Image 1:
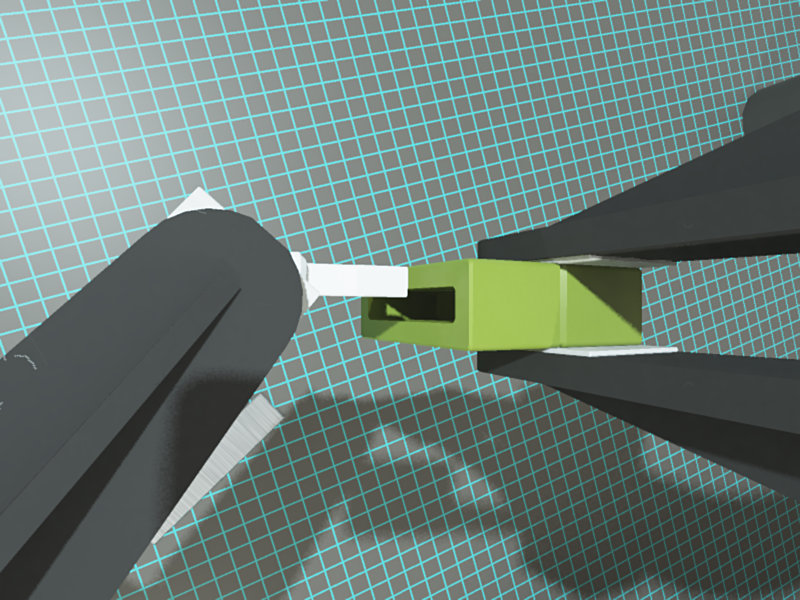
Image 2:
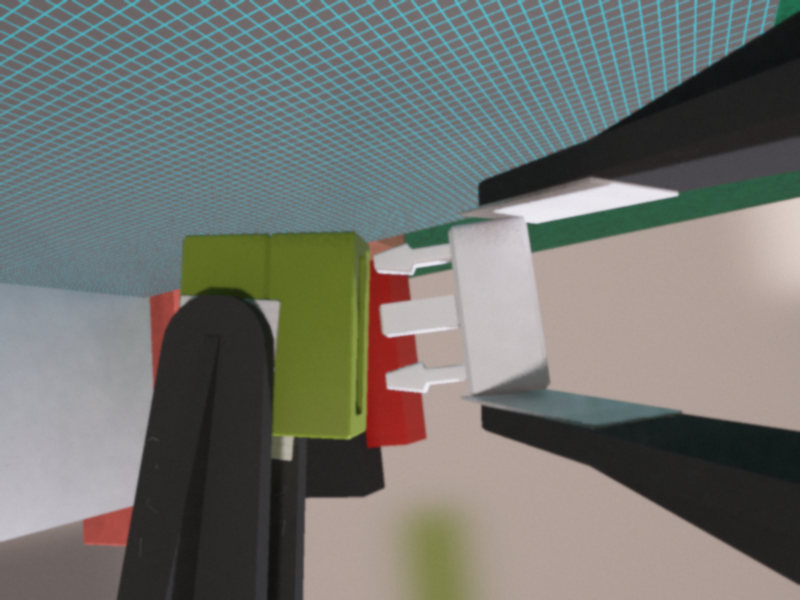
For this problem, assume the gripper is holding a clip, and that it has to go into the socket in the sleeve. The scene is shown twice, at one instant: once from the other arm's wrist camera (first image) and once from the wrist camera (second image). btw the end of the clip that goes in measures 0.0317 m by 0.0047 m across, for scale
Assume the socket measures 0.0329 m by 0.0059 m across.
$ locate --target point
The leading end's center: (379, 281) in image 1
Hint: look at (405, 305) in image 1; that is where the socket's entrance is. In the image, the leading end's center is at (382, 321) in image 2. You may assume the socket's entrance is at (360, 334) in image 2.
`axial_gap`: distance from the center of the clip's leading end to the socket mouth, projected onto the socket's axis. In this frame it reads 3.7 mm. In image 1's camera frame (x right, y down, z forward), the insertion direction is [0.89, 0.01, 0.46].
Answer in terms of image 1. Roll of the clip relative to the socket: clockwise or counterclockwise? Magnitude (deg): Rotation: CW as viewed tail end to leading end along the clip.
3° clockwise

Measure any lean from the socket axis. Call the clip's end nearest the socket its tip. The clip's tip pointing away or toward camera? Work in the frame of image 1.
toward

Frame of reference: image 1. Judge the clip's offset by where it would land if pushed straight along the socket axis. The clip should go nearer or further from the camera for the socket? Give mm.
Nearer, 3.2 mm.

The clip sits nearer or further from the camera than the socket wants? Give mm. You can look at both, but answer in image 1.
Further, 3.2 mm.

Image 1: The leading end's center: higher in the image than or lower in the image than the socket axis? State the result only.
higher

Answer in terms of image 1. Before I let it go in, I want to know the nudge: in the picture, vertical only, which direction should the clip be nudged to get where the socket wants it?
Down

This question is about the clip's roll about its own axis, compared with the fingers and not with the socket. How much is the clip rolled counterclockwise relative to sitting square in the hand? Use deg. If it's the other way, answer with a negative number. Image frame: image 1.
-8
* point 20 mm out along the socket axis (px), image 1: (297, 304)
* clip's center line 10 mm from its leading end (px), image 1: (325, 280)
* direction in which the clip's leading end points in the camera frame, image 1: [0.94, 0.01, 0.34]
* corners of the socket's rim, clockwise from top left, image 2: (359, 253), (365, 258), (362, 413), (355, 416)
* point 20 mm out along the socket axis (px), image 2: (457, 335)
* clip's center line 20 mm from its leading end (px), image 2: (476, 308)
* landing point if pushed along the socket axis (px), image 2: (365, 321)
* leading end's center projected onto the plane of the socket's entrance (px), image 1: (397, 282)

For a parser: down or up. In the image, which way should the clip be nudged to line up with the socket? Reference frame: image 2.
down
